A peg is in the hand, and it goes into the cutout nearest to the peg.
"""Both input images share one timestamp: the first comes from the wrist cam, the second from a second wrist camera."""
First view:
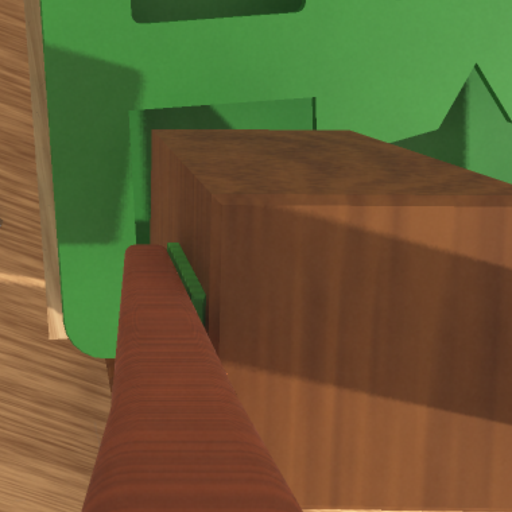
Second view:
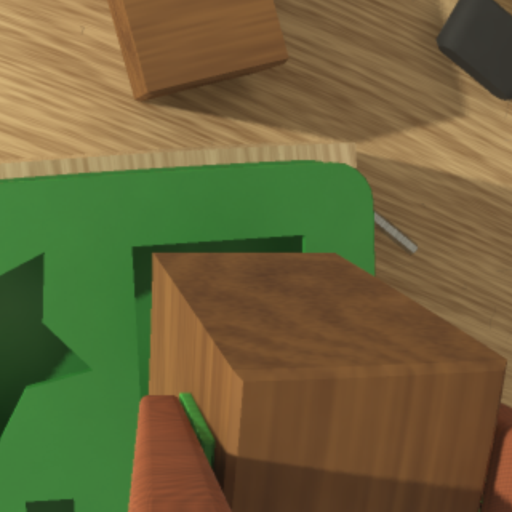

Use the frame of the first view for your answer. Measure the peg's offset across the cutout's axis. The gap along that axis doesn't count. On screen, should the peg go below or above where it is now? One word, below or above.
above
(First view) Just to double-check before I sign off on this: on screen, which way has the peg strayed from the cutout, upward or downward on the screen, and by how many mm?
Downward, 1.5 mm
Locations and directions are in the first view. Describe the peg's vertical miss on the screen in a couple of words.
Too far down
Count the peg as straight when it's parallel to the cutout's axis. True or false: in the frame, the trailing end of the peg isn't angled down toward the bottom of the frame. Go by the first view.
True
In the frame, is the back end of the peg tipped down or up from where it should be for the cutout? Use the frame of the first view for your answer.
up
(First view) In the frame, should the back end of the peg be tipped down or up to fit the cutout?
down
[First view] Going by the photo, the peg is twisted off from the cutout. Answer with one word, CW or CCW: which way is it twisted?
CW
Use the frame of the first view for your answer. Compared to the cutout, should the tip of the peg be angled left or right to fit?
Left.
